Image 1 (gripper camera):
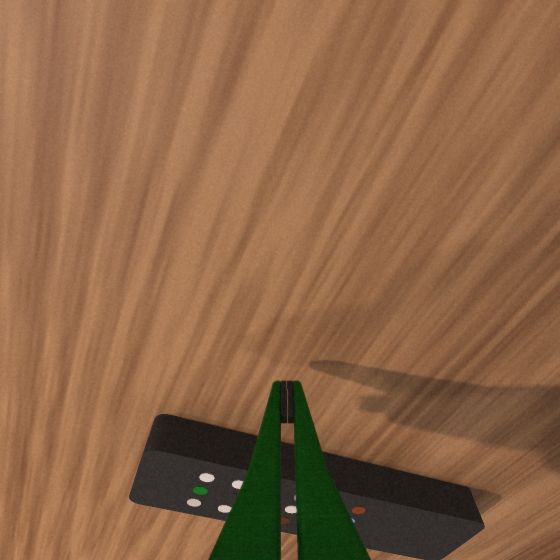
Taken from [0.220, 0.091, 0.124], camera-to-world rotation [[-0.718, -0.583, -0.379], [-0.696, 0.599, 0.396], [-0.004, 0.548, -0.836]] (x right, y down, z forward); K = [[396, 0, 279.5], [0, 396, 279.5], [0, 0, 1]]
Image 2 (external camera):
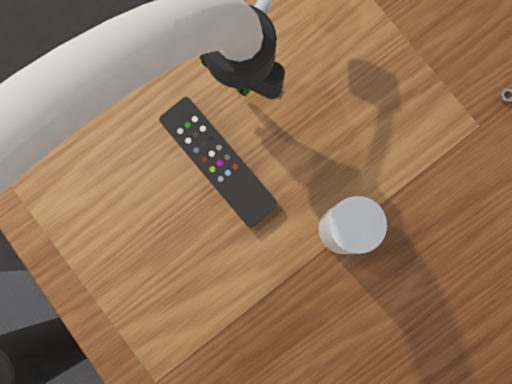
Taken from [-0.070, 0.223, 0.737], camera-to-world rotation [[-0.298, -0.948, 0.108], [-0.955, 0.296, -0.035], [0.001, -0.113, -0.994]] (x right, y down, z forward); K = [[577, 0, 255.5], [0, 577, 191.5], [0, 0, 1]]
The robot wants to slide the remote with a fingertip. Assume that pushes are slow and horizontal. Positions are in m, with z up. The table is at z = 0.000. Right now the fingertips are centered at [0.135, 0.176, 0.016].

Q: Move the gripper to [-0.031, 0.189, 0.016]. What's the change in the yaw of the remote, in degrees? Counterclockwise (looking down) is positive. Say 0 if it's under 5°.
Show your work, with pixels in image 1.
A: The push goes from [286, 384] to [479, 536].
In image 1, it goes mostly right.
The center of mass is at [312, 494]. Projected to the push's height, it's at [312, 506].
The push's line passes above the center of mass.
Pushing right, above the center of mass, turns it clockwise.
Answer: -9

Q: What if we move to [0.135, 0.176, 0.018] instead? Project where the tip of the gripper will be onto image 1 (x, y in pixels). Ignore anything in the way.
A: [286, 388]

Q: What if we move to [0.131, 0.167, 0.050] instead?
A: [316, 457]

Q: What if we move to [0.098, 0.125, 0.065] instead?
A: [513, 492]

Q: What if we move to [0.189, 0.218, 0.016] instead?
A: [110, 370]

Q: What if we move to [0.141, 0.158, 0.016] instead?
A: [307, 351]
